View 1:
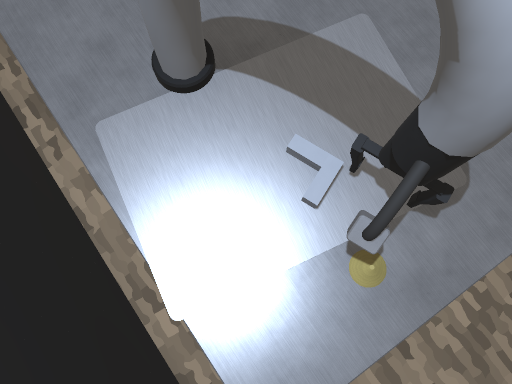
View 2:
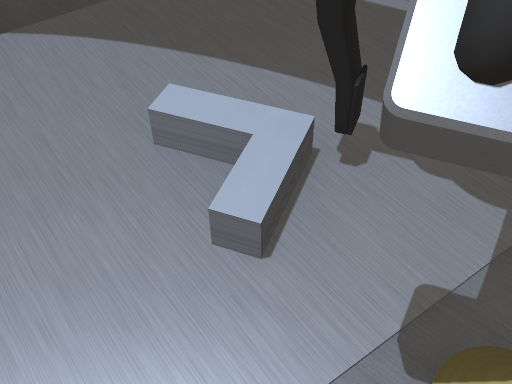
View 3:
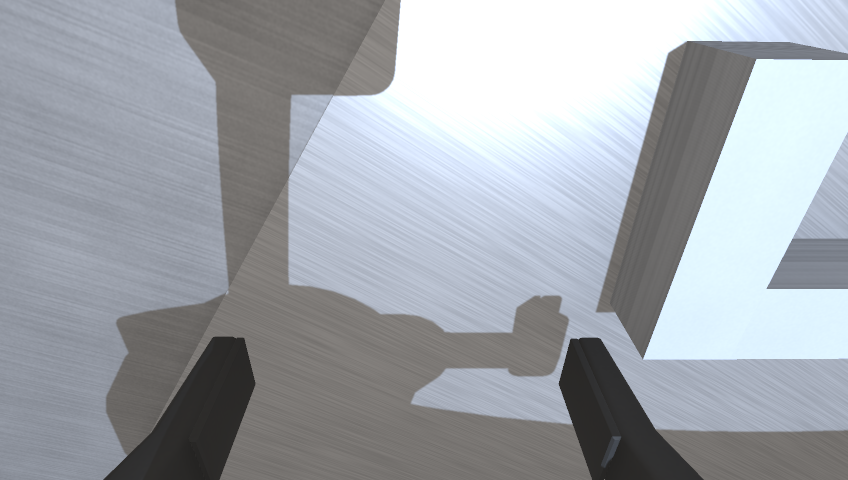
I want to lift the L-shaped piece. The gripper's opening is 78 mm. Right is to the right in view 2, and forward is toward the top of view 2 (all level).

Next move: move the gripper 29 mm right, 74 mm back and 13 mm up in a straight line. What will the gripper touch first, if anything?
Nothing
